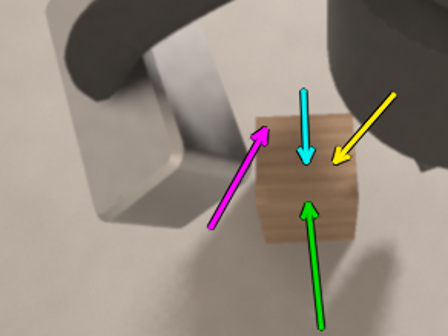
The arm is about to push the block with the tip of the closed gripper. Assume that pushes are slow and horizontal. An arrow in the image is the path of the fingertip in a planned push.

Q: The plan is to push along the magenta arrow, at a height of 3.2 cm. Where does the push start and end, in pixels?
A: From [210, 227] to [265, 129]

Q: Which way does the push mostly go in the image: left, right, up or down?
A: up

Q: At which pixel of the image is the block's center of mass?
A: [307, 181]

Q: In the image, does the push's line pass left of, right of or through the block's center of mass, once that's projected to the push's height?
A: Left of it

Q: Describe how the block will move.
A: It slides, and turns clockwise by about 20° (seen from above).
